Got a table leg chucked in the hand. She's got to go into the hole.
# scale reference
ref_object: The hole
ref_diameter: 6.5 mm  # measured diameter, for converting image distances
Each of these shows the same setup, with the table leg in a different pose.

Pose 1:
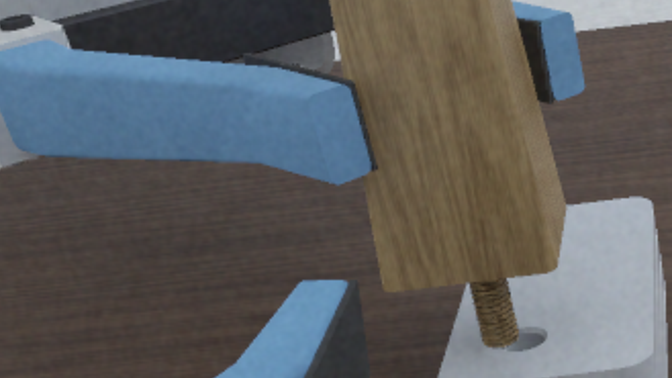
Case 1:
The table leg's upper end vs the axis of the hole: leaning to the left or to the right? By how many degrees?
1 degree right
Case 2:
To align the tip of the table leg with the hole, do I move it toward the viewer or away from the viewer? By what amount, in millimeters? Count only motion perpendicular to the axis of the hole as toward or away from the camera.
1.2 mm toward
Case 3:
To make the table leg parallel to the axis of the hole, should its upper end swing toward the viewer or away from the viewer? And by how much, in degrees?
1 degree away
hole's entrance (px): (523, 339)
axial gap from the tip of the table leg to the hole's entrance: 0.2 mm

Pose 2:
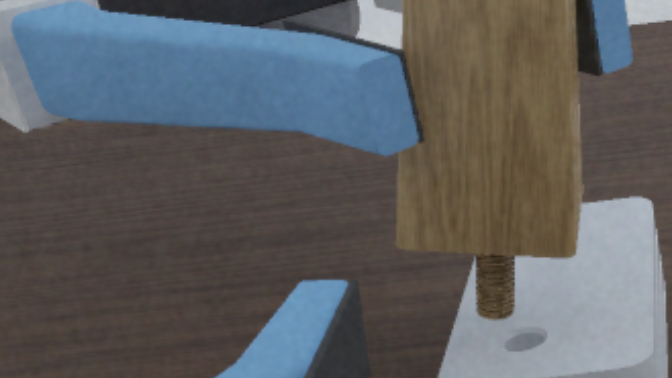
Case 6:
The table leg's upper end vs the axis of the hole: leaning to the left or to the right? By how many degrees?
11 degrees right
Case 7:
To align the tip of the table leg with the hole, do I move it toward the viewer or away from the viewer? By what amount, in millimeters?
1.4 mm toward
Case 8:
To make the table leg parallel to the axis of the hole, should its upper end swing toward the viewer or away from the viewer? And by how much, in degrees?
5 degrees away
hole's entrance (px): (523, 339)
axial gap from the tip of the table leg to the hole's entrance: 5.1 mm
